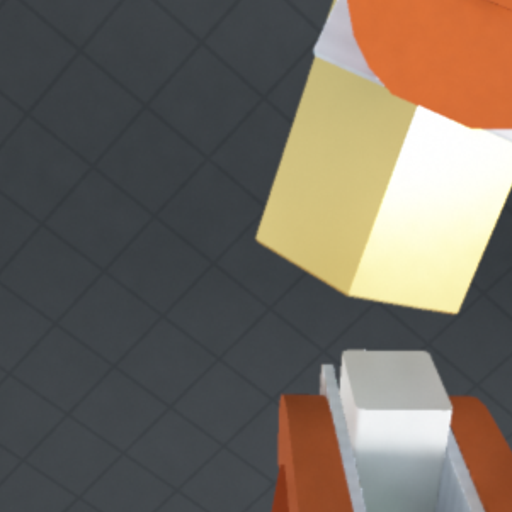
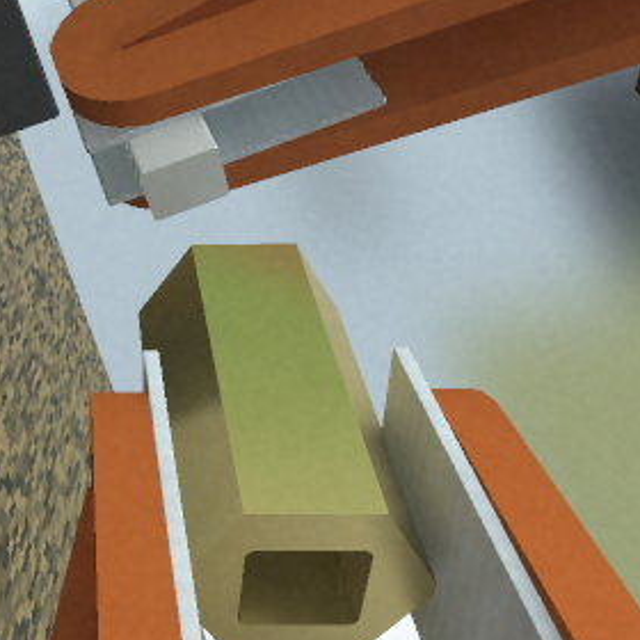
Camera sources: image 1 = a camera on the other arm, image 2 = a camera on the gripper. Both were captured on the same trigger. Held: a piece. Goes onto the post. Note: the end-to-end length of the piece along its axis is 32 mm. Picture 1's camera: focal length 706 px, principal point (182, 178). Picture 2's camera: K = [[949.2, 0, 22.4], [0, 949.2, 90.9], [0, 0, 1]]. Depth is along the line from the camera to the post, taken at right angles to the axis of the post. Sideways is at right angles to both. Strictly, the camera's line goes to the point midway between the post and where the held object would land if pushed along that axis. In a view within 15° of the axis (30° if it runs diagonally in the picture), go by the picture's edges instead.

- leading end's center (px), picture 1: (356, 260)
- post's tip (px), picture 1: (394, 378)
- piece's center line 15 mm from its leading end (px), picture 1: (410, 114)
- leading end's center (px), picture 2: (237, 309)
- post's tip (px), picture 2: (185, 185)
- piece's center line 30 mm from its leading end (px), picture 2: (298, 566)
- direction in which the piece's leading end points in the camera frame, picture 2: [0.03, -0.50, 0.86]
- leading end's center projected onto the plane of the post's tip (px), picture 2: (193, 209)
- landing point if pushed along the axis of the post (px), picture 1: (346, 378)

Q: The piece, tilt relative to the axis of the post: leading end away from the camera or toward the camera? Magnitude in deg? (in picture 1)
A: toward, 13°

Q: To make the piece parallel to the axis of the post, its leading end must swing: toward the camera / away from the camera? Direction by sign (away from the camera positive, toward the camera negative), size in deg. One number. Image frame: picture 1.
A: 13

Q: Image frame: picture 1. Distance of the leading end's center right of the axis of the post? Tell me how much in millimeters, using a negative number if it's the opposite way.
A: -4.8

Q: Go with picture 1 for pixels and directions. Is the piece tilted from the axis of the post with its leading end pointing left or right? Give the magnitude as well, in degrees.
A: left, 14°

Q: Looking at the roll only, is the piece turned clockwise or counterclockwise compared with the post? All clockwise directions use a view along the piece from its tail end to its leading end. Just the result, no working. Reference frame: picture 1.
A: clockwise

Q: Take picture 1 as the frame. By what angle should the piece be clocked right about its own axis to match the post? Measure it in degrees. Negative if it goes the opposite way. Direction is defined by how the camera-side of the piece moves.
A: 16

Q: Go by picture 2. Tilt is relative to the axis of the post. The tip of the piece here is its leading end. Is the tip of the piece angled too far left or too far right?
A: Too far right

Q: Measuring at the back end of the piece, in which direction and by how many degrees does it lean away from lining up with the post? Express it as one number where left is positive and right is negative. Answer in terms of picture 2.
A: +7°
